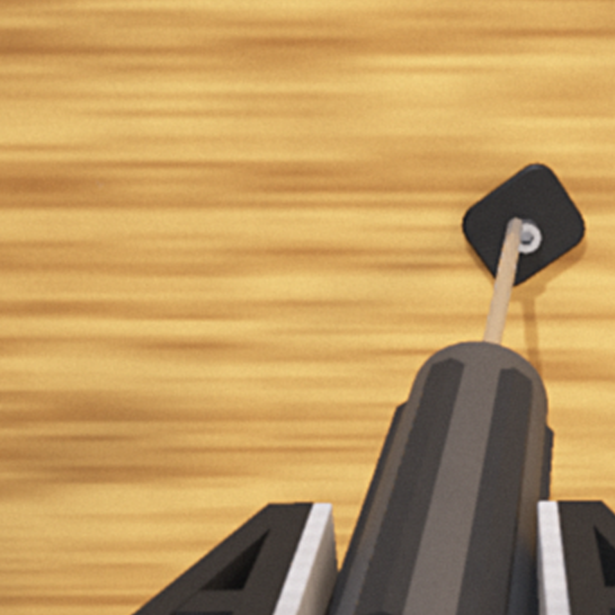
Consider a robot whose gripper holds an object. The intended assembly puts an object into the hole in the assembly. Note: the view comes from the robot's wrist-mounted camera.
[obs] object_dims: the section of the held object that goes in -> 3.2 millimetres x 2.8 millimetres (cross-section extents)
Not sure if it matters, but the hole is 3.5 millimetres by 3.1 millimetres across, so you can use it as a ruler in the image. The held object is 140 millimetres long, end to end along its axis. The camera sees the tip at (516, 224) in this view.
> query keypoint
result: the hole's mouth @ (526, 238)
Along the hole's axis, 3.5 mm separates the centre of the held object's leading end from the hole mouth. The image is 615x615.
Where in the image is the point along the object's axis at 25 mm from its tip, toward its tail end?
(506, 269)
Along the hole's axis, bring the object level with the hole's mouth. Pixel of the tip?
(515, 220)
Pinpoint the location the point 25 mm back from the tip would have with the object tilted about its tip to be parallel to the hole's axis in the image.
(520, 256)
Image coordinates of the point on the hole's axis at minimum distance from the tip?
(527, 242)
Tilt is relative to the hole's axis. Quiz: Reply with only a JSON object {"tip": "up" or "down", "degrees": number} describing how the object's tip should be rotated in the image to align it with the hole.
{"tip": "down", "degrees": 6}
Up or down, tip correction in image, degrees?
Down 6°
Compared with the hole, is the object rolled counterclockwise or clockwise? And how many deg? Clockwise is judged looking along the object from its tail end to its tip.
Unclear from this view: probably between 25° clockwise and 3° counterclockwise. A closer look or another angle would help.
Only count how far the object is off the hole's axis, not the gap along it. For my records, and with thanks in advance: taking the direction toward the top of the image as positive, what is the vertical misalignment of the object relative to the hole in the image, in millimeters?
+4 mm
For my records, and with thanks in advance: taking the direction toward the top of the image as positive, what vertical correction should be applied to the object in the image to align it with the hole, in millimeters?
-4 mm
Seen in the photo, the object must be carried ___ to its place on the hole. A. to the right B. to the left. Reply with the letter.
A
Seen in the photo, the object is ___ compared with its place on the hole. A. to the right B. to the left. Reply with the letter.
B
